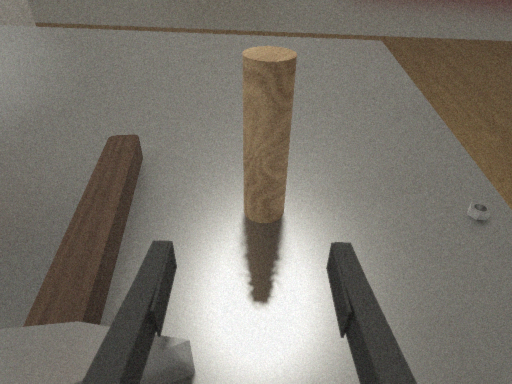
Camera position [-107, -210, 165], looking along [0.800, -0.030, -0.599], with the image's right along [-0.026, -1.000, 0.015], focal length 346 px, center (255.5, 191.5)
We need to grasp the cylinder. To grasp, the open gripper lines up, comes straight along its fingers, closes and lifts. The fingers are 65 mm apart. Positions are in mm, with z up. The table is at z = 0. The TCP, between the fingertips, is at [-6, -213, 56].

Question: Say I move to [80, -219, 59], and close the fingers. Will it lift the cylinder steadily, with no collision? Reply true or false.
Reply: false

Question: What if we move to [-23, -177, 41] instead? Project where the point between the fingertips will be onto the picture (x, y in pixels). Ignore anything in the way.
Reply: [163, 312]

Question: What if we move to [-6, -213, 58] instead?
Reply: [251, 250]

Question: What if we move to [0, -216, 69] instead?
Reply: [260, 221]
